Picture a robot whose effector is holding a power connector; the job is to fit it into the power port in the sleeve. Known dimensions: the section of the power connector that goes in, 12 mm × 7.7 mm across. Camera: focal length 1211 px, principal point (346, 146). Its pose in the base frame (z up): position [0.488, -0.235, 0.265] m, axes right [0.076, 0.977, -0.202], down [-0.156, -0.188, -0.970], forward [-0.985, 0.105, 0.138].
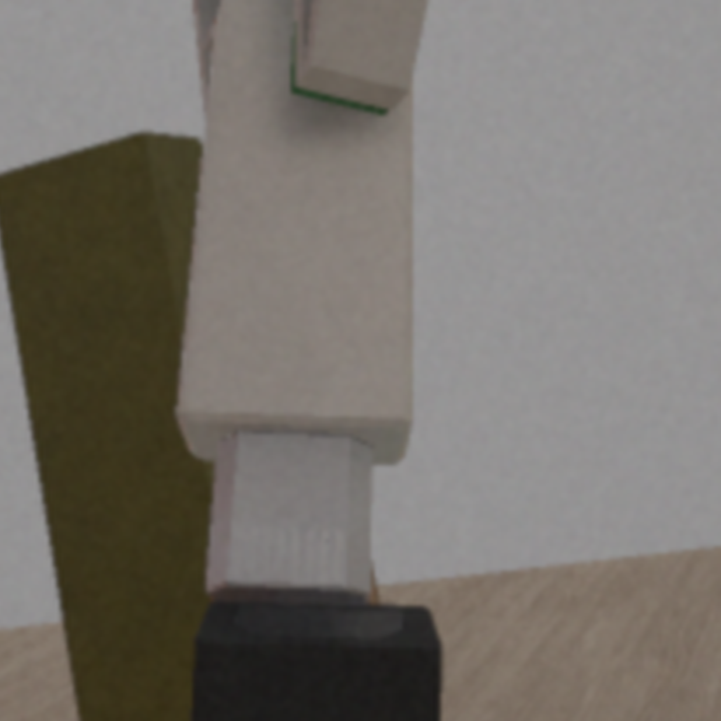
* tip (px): (288, 595)
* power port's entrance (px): (319, 622)
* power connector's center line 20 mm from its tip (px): (300, 337)
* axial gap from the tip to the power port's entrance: 2 mm
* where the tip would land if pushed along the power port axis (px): (287, 621)
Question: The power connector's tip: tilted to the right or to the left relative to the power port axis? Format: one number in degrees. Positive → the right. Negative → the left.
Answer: -1
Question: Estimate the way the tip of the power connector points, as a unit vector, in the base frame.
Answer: [0.34, -0.24, -0.91]
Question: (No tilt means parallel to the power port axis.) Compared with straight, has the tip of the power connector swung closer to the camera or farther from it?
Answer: closer
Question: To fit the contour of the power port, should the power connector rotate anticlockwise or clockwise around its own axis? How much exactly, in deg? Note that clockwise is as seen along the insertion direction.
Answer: anticlockwise, 1°
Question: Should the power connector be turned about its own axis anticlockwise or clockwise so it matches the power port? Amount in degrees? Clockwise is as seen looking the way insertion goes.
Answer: anticlockwise, 1°
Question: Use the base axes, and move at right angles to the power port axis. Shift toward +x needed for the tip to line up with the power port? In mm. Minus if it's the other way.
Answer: 0
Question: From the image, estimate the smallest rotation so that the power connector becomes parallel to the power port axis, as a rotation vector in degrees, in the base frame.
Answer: [2, 20, -5]
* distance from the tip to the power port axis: 2 mm
